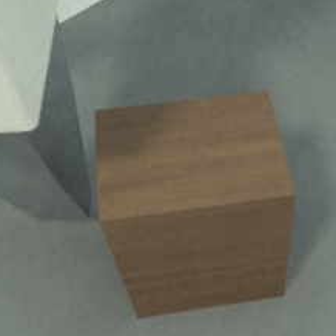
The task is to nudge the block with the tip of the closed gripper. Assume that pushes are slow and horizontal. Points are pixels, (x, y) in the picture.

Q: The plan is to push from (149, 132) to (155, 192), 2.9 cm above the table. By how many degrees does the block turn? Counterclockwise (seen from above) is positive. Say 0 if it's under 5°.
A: 22
